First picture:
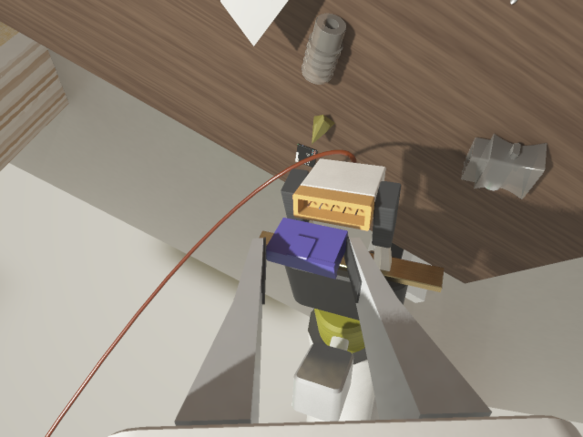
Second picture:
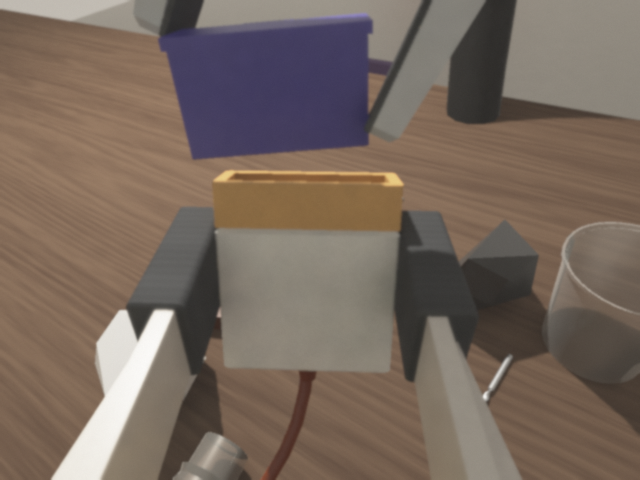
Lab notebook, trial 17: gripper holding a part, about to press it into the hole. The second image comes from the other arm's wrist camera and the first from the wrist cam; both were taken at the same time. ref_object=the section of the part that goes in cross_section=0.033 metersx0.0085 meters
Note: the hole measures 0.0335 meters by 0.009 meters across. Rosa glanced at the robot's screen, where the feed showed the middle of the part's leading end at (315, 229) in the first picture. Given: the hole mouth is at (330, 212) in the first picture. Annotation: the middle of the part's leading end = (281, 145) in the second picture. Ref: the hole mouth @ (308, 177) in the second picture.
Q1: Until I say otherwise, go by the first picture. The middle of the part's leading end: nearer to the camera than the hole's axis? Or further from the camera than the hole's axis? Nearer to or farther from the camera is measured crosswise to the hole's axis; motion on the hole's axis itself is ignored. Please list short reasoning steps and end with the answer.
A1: The first picture: leading end at (315, 229), hole at (330, 212)
The second picture: leading end at (281, 145), hole at (308, 177)
Let g be the gap along the axis, d the offset away from the first picture's camera, and s the offset to the right in the first picture
s ≈ -2.3 mm
In the first picture it looks 10.5 mm out along the axis: 0.59 g + 0.81 d + 0.01 s = 10.5
In the second picture it looks 6.2 mm out along the axis: 0.98 g - 0.17 d - 0.08 s = 6.2
Solving: g = 7.5 mm, d = 7.6 mm
=> Further
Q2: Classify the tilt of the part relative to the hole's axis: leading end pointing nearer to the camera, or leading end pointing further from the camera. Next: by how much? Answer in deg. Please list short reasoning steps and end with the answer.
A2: If it were straight, the part would be seen about 40° from end-on
It's seen about 55° from end-on
Its tail end leans 55 - 40 = 15° further from the camera, so its leading end points nearer to the camera
=> 15 degrees nearer
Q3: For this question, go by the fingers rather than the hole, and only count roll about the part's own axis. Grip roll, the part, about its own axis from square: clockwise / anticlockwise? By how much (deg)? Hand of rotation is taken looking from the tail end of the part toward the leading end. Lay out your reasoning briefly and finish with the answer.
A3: Across its leading end, its midline runs from (285, 222) to (348, 236)
Square in the fingers, that would run from (284, 217) to (348, 241)
So it's rolled about 14° anticlockwise
=> 14 degrees anticlockwise
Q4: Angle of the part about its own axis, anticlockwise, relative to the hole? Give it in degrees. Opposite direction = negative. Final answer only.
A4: 3
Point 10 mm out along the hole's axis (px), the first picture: (324, 223)
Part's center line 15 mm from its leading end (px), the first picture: (303, 253)
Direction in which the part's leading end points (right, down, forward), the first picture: [0.41, -0.72, 0.57]
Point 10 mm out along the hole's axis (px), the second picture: (308, 129)
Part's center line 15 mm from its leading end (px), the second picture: (271, 64)
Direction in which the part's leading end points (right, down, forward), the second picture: [0.08, 0.83, 0.55]
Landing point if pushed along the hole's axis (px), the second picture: (281, 183)
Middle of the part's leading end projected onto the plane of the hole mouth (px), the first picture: (320, 220)
